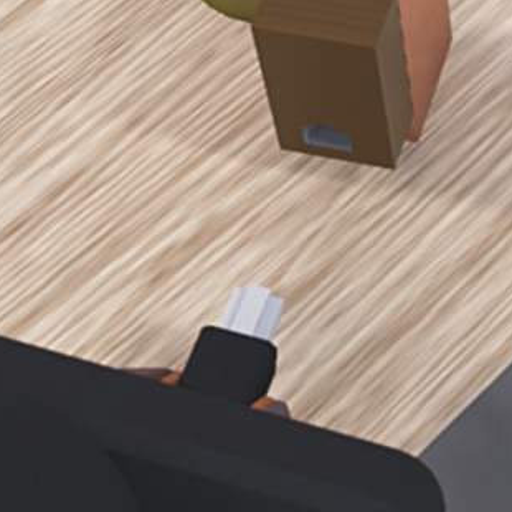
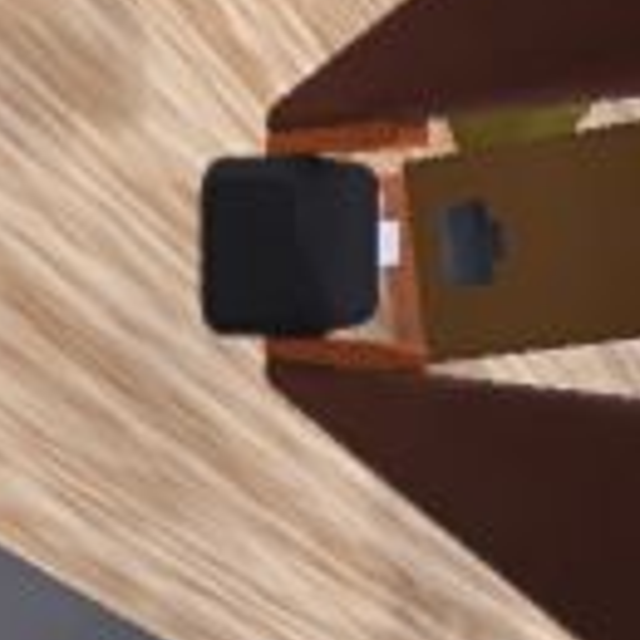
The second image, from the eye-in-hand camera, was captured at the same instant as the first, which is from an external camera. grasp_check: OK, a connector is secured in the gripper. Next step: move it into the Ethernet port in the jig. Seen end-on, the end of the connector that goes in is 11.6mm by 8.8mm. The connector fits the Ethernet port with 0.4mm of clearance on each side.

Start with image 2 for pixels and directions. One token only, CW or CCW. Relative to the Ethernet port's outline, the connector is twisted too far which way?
CW
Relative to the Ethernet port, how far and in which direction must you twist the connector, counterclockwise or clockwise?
Twist it 8° counterclockwise.
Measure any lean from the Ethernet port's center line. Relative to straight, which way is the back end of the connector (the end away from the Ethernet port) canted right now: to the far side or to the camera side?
Camera side
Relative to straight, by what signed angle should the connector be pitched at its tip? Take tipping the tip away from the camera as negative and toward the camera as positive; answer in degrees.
+12°
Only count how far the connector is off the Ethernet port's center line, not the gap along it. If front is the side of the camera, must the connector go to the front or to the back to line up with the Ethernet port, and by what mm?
To the back, 6.4 mm.
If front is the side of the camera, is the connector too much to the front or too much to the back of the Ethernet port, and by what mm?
Too much to the front, 6.4 mm.
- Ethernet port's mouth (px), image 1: x=326, y=138
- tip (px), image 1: x=259, y=301
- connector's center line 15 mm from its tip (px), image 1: x=239, y=349
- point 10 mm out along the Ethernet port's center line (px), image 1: x=315, y=171
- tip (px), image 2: x=354, y=241
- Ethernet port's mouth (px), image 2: x=466, y=244
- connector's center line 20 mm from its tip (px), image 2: x=309, y=244
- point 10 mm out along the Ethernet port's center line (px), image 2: x=440, y=244
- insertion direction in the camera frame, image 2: [0.56, 0.04, 0.83]
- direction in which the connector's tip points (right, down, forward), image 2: [0.38, 0.04, 0.93]
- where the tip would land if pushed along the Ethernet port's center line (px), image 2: x=507, y=239
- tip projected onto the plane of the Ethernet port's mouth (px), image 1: x=324, y=123
